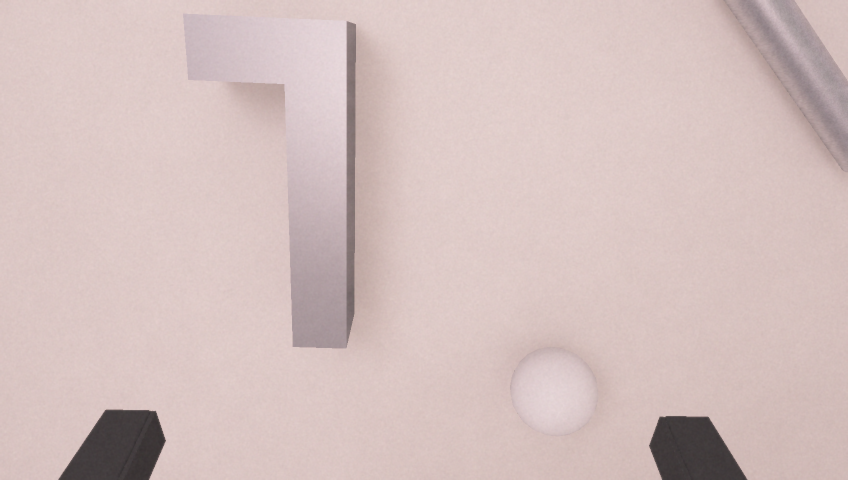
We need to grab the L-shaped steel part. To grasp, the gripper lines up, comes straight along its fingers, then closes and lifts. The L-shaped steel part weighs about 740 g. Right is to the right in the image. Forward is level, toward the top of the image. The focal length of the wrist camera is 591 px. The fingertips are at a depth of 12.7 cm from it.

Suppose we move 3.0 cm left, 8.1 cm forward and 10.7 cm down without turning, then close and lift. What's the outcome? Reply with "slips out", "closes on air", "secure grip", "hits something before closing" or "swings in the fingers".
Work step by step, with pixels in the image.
Open fingertips: [168, 33] and [477, 40]
Their height above the table: 1.8 cm
Way in: clear.
The fingers overlap it by 1.5 cm from their tips.
Width at the pads: 5.3 cm
Once gripped, the pads press on it about 5° from head-on.
Weight: about 740 g
Center of mass: [308, 160]
That's more twist than the pads can resist.
Answer: swings in the fingers

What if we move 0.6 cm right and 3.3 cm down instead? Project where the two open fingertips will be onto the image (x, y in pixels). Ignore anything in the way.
[235, 350] and [630, 355]
